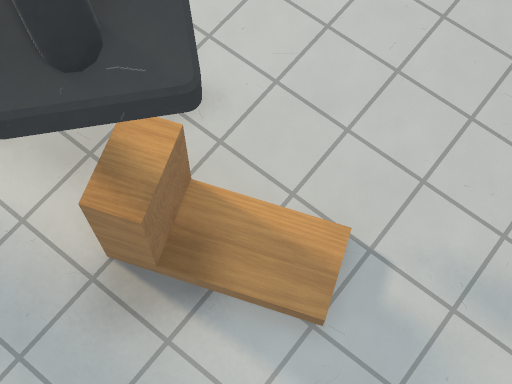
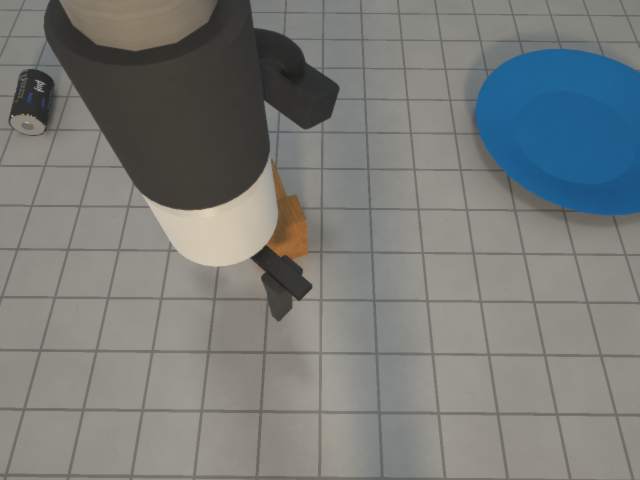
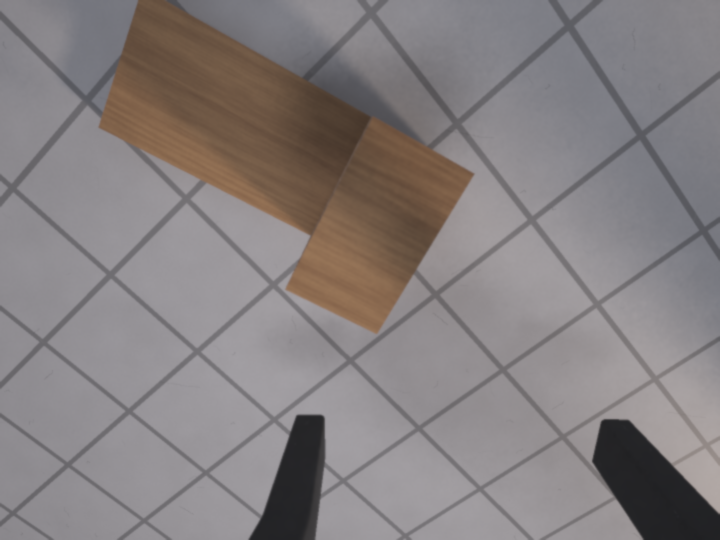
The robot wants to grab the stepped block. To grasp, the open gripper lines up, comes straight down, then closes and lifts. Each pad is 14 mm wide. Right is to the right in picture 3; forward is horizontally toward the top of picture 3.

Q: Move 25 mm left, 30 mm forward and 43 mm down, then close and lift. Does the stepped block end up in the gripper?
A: No

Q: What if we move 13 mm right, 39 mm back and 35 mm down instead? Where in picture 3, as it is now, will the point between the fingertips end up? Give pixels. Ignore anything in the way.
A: [467, 459]
